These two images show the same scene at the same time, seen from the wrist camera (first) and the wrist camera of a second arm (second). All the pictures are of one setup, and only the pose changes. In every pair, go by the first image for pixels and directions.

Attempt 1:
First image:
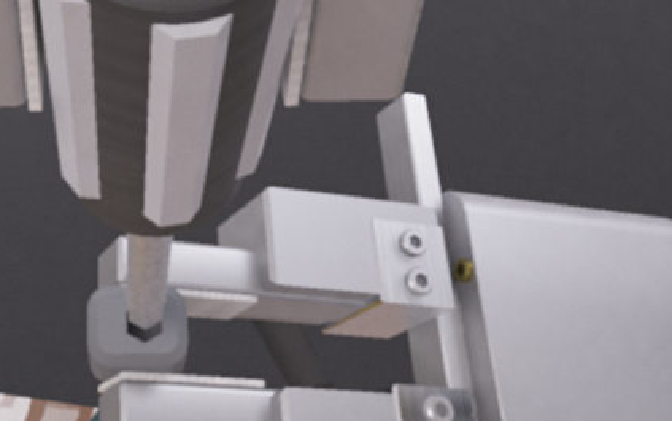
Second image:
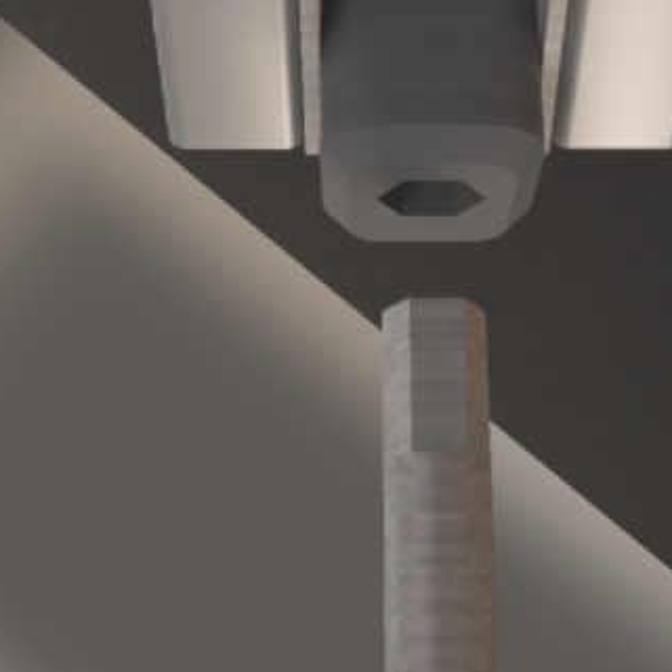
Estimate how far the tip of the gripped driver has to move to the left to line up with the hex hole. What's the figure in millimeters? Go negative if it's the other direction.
0.0

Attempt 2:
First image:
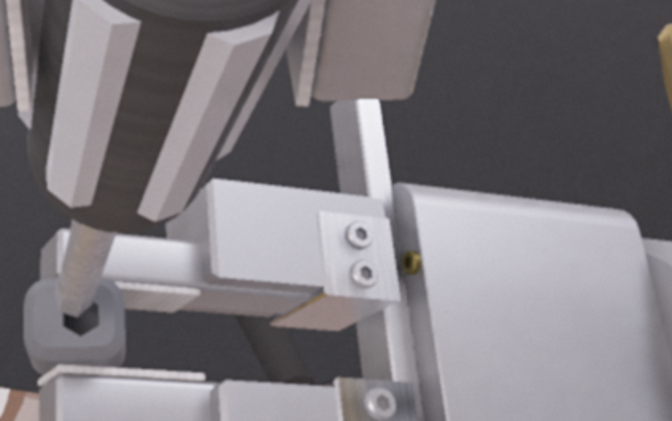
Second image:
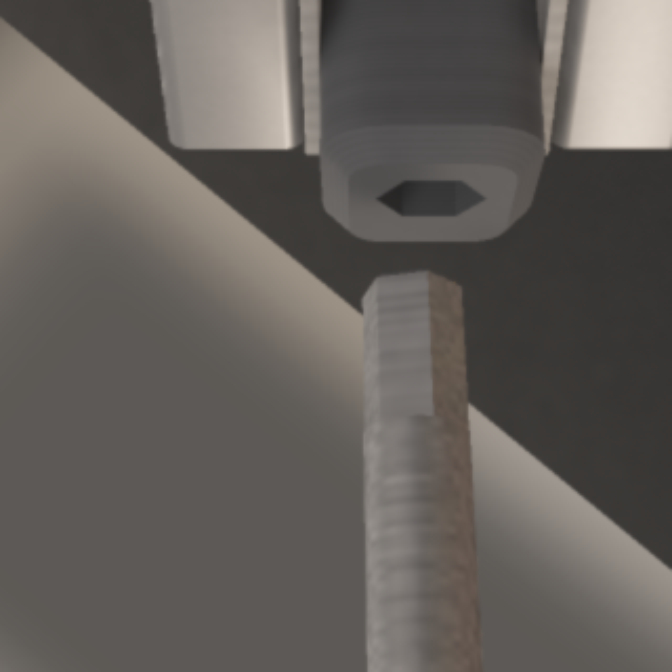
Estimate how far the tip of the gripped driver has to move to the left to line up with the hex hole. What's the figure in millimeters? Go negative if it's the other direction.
-0.9

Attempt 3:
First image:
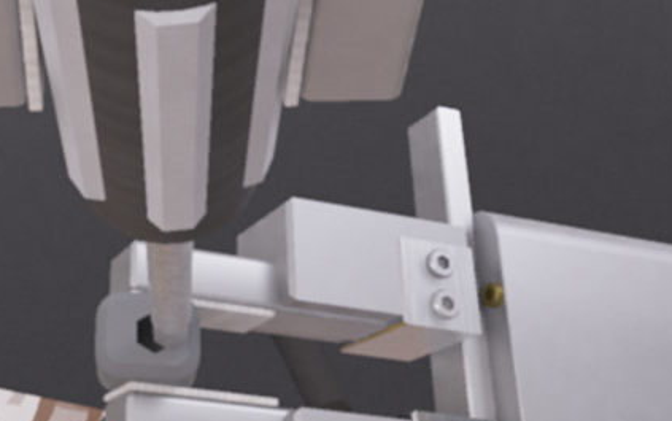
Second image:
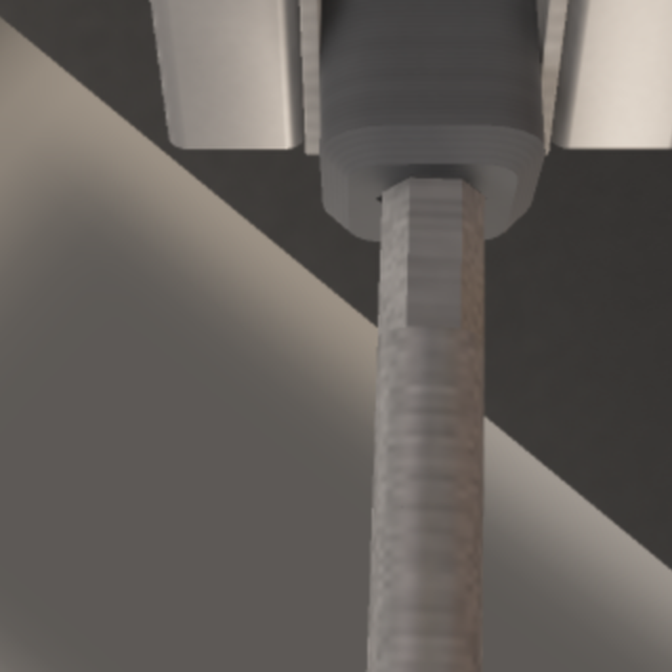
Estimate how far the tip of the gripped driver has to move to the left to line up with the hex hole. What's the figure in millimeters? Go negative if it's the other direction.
2.7

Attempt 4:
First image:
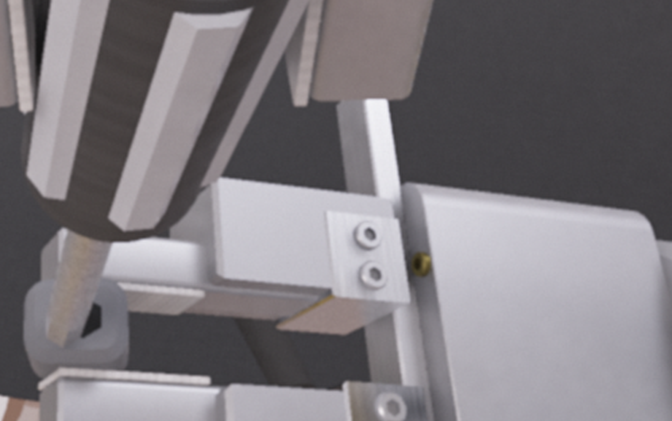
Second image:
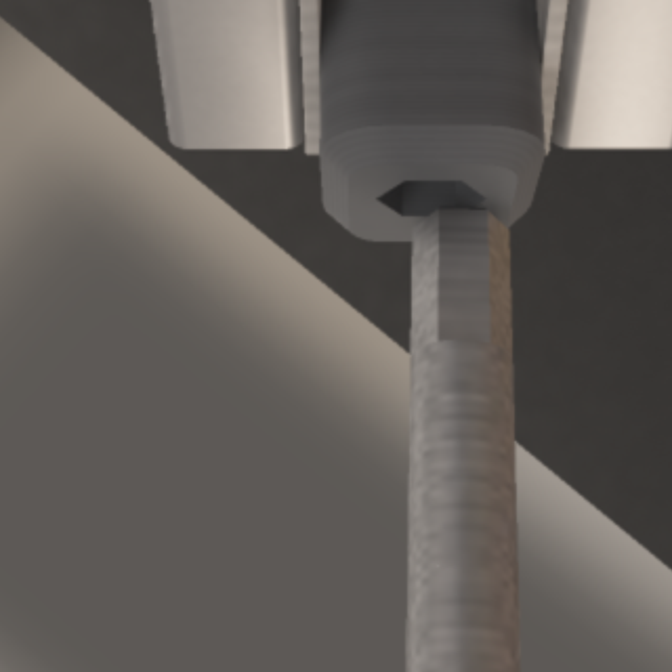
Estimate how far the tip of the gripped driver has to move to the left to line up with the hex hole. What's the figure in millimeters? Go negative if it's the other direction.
-3.4
